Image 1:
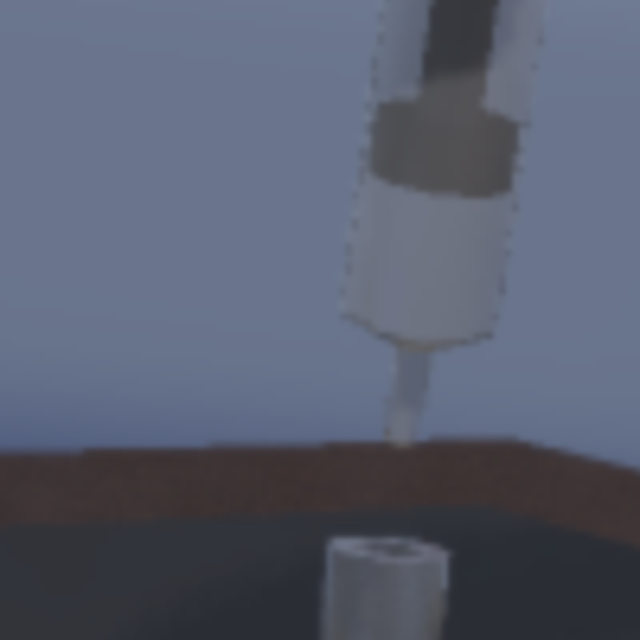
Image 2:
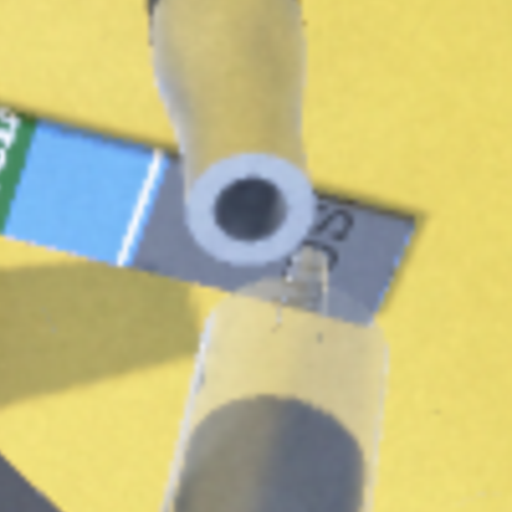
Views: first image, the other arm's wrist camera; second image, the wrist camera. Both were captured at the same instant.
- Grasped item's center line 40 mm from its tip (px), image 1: [456, 56]
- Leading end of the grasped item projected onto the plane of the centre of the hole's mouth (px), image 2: [300, 206]
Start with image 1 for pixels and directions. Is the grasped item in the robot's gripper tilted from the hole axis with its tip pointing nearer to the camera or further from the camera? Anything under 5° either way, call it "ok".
Further
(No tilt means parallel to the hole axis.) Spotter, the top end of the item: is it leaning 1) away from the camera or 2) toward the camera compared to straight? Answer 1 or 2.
2
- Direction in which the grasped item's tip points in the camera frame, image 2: [0.16, -0.59, 0.79]
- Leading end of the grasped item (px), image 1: [400, 441]
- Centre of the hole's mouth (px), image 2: [250, 210]
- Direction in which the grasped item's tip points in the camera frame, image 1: [-0.14, 0.96, 0.26]
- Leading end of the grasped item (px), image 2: [310, 263]
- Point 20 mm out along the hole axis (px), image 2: [266, 328]
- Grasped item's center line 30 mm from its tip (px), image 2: [272, 483]
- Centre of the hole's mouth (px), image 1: [389, 548]
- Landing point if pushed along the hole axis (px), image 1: [390, 540]
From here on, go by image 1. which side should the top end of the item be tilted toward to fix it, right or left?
left
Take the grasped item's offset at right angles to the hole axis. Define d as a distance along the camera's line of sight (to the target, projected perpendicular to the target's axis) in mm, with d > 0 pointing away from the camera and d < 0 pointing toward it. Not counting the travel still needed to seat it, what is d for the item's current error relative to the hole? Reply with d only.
5
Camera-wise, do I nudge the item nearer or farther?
nearer
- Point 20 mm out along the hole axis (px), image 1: [408, 350]
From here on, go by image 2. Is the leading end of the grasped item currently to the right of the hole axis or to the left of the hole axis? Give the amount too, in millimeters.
Right, 5 mm
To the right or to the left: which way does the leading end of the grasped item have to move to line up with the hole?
Left
